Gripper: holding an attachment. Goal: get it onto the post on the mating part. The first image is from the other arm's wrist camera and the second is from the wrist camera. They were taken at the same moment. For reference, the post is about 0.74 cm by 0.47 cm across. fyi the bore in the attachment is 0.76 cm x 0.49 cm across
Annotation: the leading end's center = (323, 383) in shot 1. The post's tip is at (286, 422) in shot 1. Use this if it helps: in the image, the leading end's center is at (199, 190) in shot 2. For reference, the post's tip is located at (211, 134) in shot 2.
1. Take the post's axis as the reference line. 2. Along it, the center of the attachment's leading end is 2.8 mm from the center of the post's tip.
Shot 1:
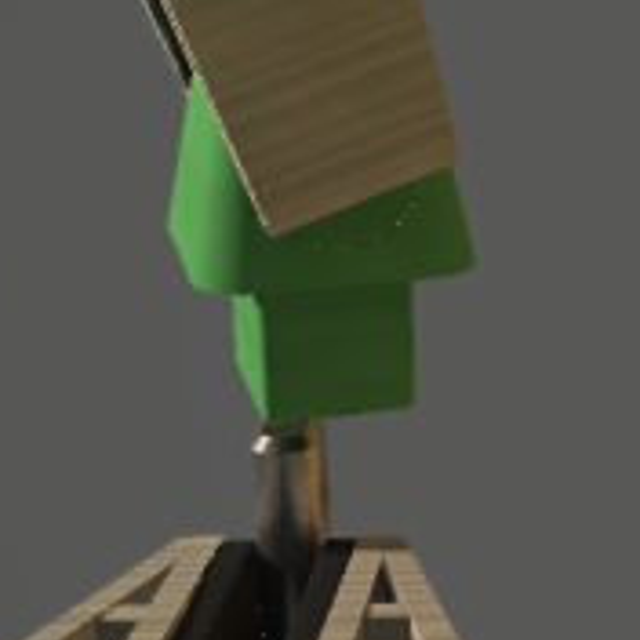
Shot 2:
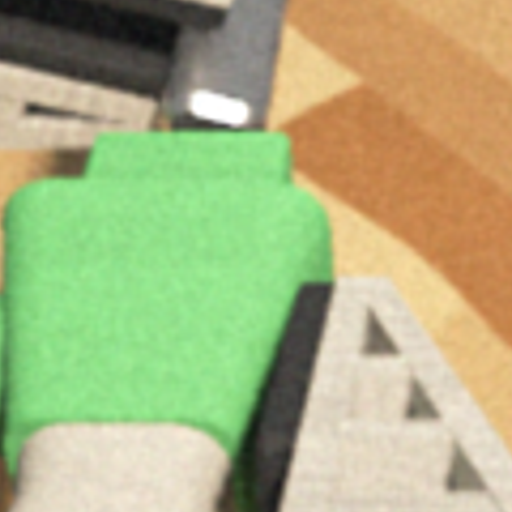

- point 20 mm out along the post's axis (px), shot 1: (268, 141)
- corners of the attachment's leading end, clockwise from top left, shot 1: (235, 360), (377, 345), (417, 408), (264, 426)
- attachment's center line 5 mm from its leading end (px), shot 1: (320, 315)
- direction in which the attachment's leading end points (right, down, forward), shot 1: [-0.02, 0.95, 0.31]
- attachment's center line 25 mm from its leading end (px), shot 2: (135, 464)
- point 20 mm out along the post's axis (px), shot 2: (171, 334)
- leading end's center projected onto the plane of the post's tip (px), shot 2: (204, 165)
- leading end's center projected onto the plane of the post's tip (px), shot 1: (326, 421)
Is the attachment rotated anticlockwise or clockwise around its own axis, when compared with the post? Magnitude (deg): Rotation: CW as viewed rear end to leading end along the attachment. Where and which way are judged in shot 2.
anticlockwise, 19 deg
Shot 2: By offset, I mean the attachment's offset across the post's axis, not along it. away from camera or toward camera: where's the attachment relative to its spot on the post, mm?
away from camera, 2.7 mm
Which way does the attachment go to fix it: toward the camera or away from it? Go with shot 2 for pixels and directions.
Toward the camera, 2.7 mm.
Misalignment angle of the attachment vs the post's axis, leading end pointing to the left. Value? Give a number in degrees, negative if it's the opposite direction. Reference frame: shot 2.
-1
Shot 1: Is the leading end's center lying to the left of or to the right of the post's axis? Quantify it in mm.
right, 2.7 mm
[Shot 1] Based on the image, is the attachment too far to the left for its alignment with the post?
No
